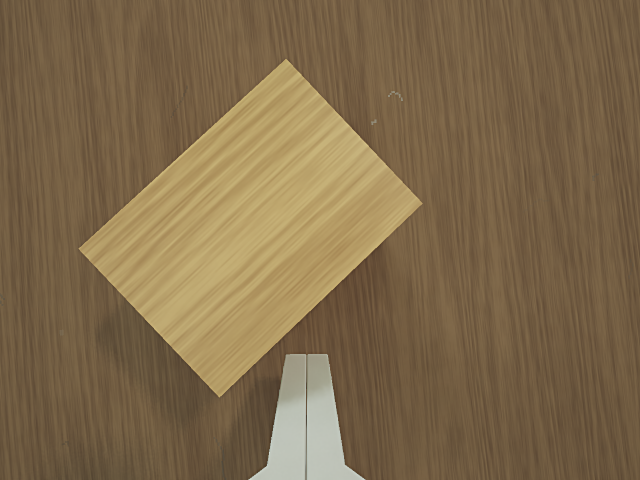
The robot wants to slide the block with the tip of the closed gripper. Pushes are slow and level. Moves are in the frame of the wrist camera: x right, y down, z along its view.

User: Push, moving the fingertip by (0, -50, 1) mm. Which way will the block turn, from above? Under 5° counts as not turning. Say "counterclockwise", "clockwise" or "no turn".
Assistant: counterclockwise

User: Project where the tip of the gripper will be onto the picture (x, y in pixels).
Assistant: (305, 221)

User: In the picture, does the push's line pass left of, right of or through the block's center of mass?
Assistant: Right of it

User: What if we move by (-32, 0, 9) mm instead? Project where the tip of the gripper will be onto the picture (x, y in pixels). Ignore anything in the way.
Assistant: (219, 360)
